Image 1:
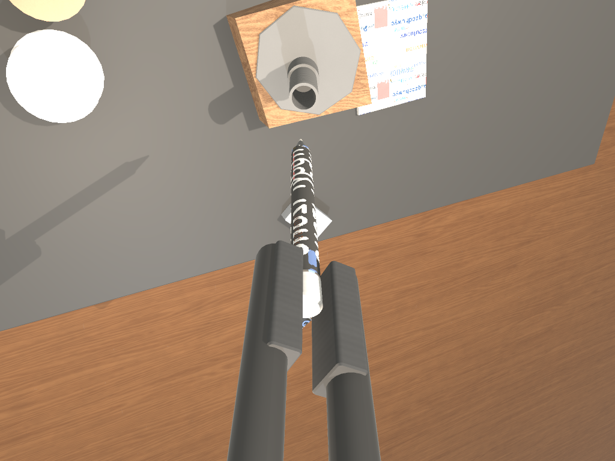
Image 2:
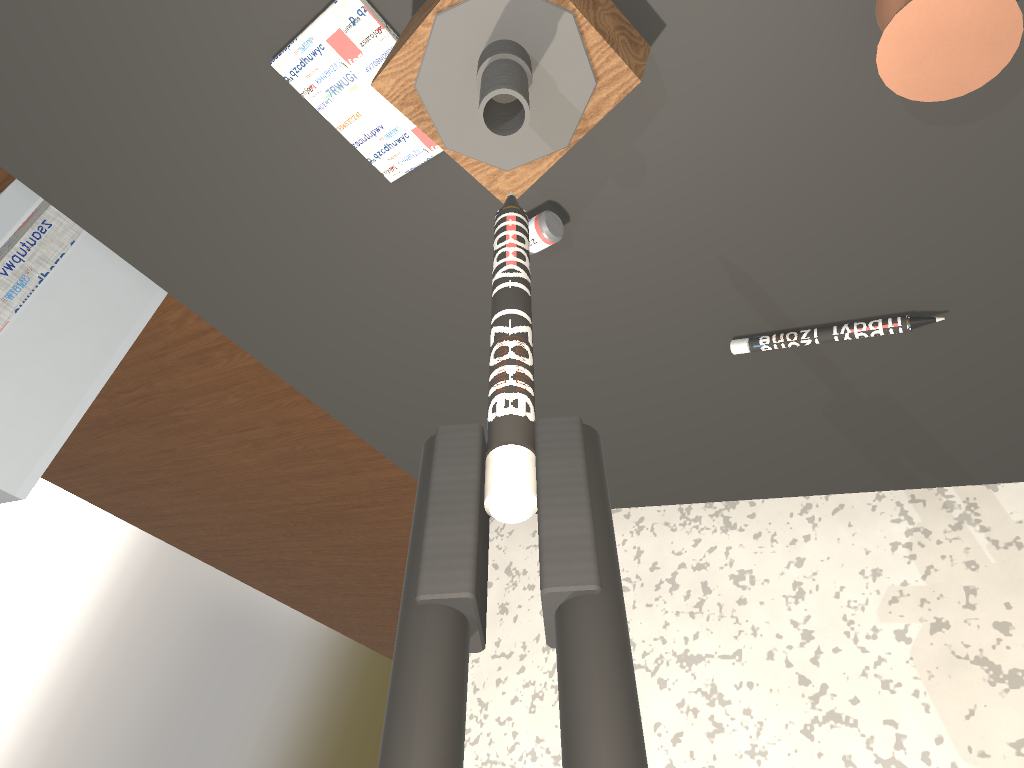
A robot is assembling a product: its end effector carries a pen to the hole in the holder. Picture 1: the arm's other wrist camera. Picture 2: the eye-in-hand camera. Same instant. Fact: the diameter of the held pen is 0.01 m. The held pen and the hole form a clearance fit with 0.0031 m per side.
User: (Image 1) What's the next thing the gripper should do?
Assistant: Shift the pen 2.5 mm to the right. Then slide it straight in.
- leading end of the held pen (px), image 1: (300, 139)
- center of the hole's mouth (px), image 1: (303, 97)
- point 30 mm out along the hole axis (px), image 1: (304, 114)
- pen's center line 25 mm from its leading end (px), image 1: (301, 160)
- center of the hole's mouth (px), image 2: (504, 115)
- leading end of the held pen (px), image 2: (511, 192)
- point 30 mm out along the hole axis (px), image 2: (503, 146)
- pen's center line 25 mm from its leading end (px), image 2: (511, 232)
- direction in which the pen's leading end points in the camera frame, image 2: [0.00, -0.65, 0.76]
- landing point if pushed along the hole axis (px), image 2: (510, 113)
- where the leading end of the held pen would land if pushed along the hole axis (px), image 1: (300, 96)

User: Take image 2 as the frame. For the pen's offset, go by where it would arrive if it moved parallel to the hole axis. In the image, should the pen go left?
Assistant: Yes

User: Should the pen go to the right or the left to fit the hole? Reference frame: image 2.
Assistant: It should go to the left.

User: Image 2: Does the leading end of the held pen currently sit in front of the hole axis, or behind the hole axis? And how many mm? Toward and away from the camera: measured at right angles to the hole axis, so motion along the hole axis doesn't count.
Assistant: in front, 0.8 mm

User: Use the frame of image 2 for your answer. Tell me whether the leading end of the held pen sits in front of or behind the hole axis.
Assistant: in front

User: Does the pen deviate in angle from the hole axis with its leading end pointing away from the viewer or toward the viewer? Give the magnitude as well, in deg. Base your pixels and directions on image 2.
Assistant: toward, 1 deg
